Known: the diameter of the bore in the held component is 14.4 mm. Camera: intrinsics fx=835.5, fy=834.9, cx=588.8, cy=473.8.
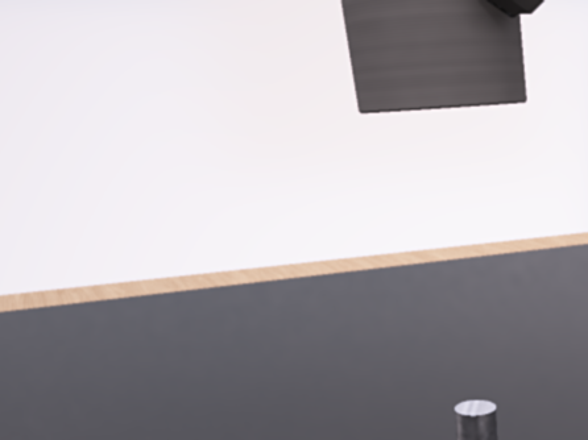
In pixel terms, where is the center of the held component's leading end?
(444, 108)
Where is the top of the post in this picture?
(475, 407)
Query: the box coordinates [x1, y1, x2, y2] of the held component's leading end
[359, 102, 527, 114]
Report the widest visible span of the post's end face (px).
41
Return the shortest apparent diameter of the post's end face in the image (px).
15
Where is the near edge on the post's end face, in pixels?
(476, 415)
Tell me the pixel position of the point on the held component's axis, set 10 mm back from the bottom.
(433, 21)
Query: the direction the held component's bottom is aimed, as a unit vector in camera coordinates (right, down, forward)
[0.06, 0.91, 0.41]
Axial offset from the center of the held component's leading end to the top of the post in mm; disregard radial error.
42 mm
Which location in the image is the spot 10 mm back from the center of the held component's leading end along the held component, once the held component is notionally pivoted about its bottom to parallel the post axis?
(438, 21)
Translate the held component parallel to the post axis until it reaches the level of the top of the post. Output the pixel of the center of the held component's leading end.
(463, 411)
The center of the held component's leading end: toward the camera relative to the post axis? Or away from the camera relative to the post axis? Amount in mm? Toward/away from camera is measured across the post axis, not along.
1 mm toward
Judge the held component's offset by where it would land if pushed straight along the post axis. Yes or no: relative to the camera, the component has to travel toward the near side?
No
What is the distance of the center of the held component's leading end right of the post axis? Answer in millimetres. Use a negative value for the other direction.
-2
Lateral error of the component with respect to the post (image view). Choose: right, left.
Left
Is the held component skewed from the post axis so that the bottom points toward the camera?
Yes
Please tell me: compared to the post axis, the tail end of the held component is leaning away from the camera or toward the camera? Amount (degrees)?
2° away
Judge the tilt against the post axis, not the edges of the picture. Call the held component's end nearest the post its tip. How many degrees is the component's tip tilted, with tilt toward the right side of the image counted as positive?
3°
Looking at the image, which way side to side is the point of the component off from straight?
Right
